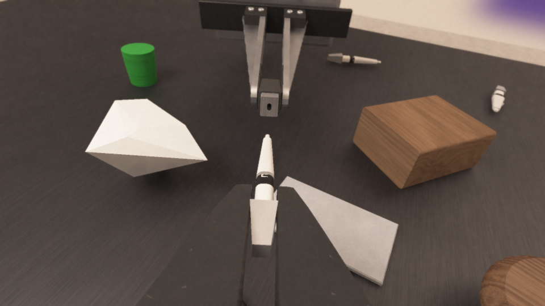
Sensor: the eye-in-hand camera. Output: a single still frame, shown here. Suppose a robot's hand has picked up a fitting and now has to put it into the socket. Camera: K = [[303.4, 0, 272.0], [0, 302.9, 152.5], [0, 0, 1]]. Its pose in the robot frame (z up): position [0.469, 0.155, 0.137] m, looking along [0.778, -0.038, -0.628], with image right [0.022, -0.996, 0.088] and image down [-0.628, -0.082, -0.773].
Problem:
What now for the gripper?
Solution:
It's lined up and straight, so guide it straight in.
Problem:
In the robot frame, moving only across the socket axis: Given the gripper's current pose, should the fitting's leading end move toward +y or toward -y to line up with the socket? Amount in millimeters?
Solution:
0 mm
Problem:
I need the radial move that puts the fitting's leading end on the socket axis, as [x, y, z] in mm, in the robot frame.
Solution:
[0.0, 0.0, 0.0]
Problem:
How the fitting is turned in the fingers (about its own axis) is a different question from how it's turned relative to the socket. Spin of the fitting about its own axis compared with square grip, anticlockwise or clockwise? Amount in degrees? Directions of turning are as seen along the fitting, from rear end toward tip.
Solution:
Hard to tell from this view: probably between 30° clockwise and 7° anticlockwise. A closer look or another angle would help.
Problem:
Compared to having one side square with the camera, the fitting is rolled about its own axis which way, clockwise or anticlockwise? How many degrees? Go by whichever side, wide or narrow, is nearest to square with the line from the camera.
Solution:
Can't tell exactly from this view: probably between 18° clockwise and 19° anticlockwise. I'd look again from closer, or from another side.
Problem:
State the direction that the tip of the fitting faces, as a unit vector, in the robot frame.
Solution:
[1.00, 0.00, -0.09]
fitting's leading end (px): [267, 137]
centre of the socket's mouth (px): [269, 106]
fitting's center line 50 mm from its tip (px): [263, 217]
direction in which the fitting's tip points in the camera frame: [0.01, -0.55, 0.83]
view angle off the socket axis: 25°
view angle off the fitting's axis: 31°
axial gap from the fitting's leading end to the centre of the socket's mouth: 33 mm
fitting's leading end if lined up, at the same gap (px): [267, 137]
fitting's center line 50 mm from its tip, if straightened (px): [263, 217]
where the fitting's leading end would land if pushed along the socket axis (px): [269, 106]
